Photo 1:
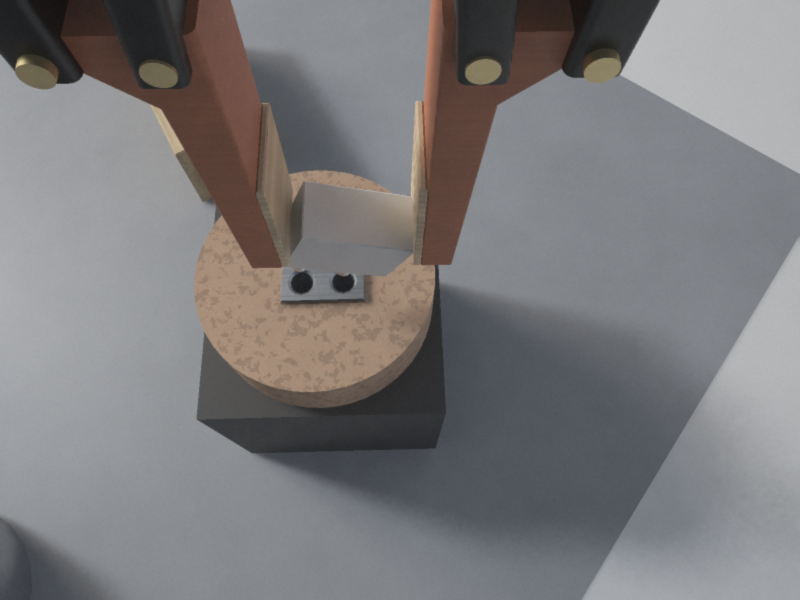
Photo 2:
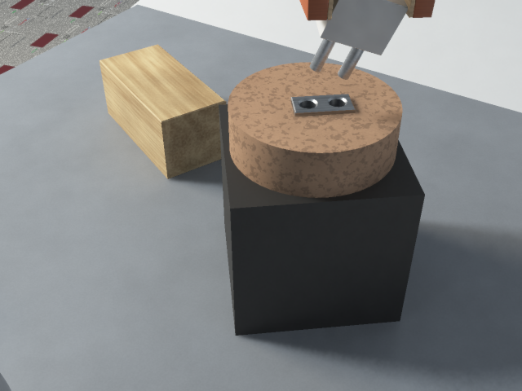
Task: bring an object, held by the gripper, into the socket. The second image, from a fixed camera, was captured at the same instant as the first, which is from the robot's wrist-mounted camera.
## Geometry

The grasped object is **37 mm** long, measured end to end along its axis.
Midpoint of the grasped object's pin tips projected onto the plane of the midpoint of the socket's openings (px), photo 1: (327, 286)
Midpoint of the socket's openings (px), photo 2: (322, 102)
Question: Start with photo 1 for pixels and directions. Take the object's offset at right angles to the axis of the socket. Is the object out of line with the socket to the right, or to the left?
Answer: right
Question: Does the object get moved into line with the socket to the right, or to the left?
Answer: left
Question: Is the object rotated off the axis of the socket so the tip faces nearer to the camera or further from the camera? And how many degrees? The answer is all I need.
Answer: Further, 13°
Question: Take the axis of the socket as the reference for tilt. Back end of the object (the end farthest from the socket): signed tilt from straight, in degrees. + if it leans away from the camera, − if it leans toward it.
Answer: -13°
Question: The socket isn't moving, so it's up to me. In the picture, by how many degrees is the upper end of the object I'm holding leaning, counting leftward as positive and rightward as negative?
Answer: -17°
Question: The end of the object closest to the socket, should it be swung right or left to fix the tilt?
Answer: It should be swung right.
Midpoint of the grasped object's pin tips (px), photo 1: (321, 265)
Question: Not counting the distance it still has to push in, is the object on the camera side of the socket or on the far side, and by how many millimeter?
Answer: On the camera side, 1.9 mm.
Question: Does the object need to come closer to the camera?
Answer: No.
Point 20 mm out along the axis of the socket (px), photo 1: (312, 251)
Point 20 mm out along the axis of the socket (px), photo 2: (325, 57)
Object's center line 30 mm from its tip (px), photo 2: (364, 5)
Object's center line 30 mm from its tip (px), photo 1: (351, 227)
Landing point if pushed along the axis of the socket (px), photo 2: (327, 104)
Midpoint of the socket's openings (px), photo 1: (322, 281)
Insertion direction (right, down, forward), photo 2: [0.00, 0.78, 0.63]
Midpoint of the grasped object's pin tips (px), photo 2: (329, 72)
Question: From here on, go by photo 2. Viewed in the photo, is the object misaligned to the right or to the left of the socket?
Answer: Right
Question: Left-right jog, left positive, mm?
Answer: 1.8 mm
